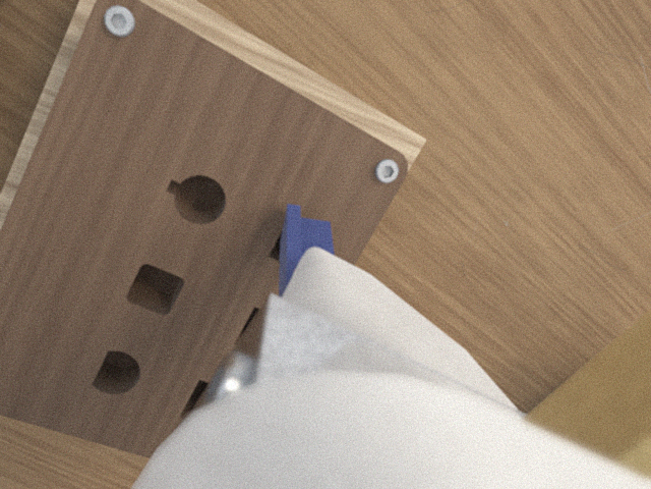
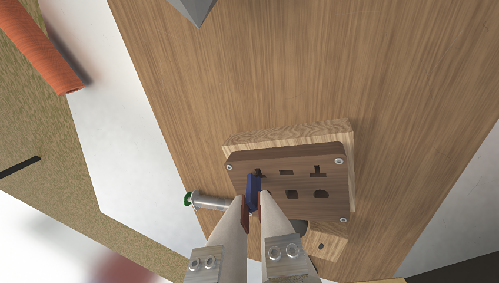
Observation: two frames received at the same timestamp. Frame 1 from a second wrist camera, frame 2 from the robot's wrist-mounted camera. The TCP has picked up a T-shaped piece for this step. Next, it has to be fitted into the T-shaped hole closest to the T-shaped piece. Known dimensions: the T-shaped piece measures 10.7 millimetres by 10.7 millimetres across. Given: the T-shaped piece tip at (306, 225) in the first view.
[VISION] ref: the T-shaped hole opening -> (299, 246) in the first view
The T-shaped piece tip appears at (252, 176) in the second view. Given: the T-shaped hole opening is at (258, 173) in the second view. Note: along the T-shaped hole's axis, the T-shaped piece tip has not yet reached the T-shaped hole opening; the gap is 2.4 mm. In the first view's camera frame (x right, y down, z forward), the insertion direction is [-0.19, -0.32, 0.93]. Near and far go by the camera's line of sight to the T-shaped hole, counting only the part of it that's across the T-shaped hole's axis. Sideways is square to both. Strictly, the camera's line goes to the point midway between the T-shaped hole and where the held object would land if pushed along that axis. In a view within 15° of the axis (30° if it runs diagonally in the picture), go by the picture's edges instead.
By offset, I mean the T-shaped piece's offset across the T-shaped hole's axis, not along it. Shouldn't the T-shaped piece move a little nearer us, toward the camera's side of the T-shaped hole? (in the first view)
No
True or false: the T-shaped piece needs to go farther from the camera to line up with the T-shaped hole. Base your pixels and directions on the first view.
True
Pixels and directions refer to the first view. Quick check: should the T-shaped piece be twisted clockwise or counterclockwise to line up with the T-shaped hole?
clockwise
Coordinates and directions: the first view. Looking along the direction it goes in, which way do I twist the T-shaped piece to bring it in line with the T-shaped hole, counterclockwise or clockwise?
Twist it 20° clockwise.
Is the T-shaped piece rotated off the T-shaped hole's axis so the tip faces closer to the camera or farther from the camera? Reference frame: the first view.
closer
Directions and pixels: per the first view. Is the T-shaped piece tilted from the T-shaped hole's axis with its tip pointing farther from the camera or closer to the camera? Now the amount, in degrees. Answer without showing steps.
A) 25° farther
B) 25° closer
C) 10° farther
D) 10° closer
D
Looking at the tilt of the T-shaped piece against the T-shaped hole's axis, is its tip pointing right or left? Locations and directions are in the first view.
right
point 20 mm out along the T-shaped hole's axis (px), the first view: (312, 277)
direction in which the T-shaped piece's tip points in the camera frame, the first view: [-0.06, -0.55, 0.84]
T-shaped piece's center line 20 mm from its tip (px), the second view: (252, 192)
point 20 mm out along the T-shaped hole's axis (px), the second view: (252, 190)
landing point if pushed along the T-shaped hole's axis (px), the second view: (253, 175)
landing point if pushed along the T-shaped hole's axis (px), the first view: (304, 222)
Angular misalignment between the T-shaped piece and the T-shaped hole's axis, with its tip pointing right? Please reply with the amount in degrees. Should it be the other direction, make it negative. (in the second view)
-13
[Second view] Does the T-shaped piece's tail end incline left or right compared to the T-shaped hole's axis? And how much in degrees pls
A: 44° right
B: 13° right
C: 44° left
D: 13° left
B
